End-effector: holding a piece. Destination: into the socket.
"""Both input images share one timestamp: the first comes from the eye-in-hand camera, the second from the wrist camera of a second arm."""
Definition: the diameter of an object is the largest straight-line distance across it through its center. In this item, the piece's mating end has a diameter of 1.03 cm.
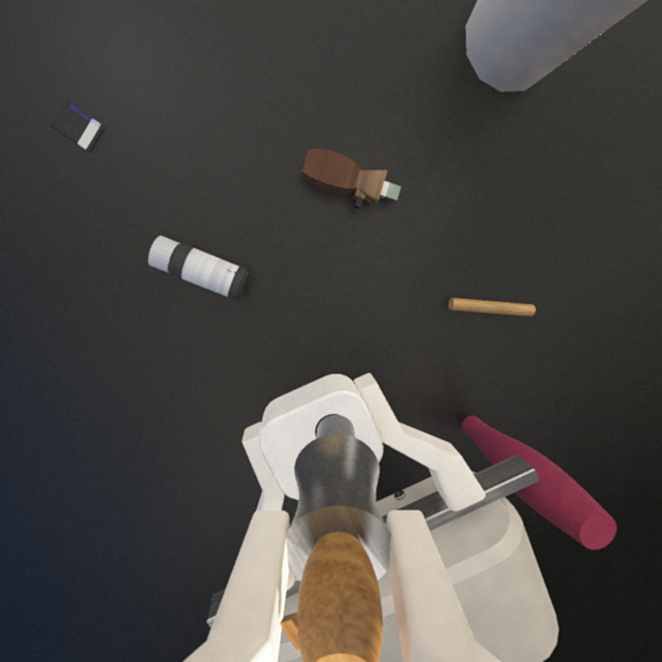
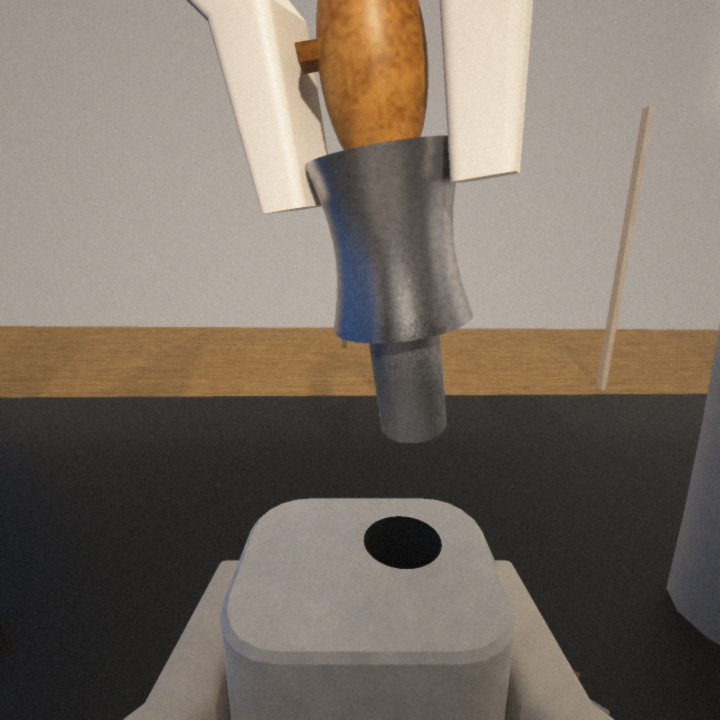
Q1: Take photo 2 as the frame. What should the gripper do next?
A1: Tilt the piece's tail end 8 deg to the right and 6 deg away from the viewer, pivoting on its tip. Shift the piece 1.2 mm to the left and 7.2 mm toward the viewer. Then guide it straight in.
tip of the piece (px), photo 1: [335, 430]
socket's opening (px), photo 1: [333, 431]
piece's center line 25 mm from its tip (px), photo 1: [337, 494]
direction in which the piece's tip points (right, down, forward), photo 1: [0.00, -0.30, 0.95]
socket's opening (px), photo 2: [402, 540]
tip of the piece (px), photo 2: [413, 426]
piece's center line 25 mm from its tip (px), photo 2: [395, 267]
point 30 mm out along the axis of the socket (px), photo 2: [408, 347]
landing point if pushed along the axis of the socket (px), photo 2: [410, 512]
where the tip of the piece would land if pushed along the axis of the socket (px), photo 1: [330, 409]

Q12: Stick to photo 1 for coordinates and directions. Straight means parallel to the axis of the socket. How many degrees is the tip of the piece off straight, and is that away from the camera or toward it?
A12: 7°, toward the camera

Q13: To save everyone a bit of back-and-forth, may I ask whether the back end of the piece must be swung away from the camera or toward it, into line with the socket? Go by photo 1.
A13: Toward
